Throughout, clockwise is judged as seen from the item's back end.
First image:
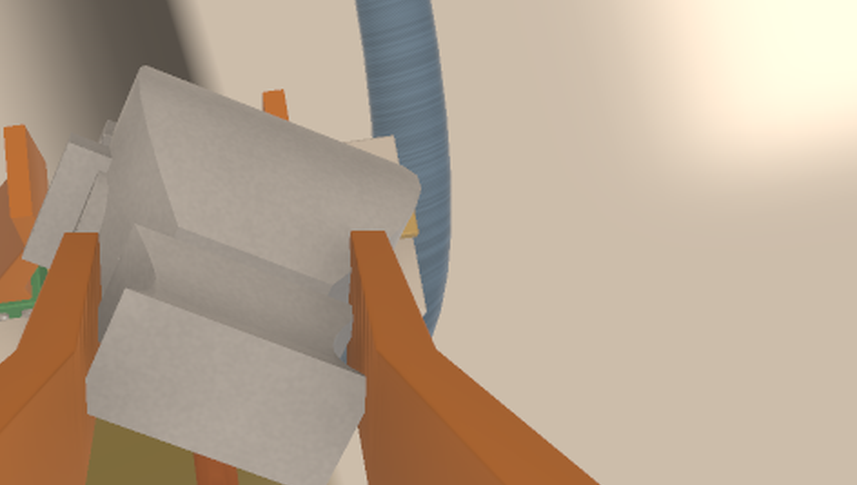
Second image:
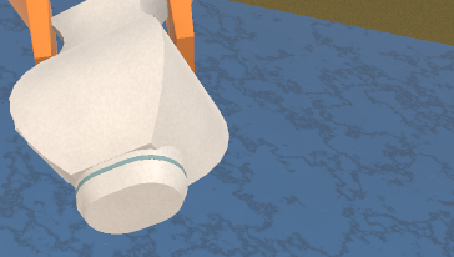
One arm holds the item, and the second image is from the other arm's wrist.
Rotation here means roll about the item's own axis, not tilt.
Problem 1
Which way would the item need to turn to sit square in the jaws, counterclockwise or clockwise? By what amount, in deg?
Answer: counterclockwise, 23°

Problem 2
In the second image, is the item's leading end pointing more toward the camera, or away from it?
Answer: toward

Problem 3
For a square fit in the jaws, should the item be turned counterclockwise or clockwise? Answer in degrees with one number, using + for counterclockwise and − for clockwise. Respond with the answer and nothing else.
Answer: 23
